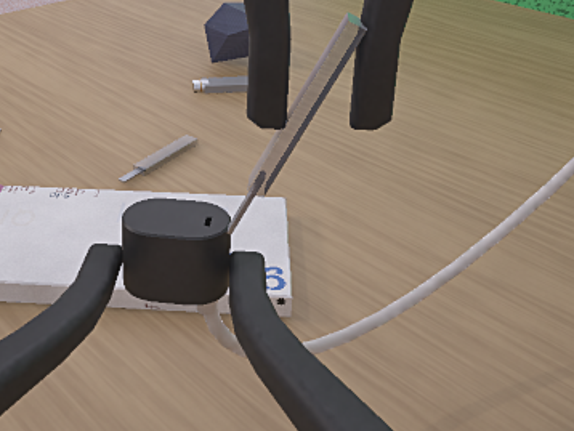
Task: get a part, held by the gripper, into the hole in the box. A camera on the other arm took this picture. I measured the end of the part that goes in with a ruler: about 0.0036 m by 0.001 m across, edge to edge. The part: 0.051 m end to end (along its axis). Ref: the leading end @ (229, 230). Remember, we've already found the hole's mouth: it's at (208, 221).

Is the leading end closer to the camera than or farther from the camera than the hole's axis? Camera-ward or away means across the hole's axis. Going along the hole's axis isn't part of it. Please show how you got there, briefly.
Leading end at (229, 230), hole at (208, 221)
Gap along the axis ≈ 0.9 mm
Pushed straight in, it lands at (229, 233)
Its miss has a component of 11.5 px closer to the camera
Scale that way ≈ 2.44 px/mm
Offset = 11.5 / 2.44 = 4.7 mm
=> Closer

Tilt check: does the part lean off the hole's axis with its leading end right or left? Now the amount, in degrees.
26 degrees left

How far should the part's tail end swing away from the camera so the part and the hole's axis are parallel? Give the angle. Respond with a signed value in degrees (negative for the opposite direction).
1

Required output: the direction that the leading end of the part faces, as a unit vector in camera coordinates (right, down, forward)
[-0.44, 0.82, 0.36]

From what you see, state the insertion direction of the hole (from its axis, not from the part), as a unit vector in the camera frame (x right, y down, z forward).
[-0.01, 0.93, 0.36]

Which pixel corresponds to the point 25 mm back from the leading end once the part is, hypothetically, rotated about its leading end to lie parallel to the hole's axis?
(233, 120)
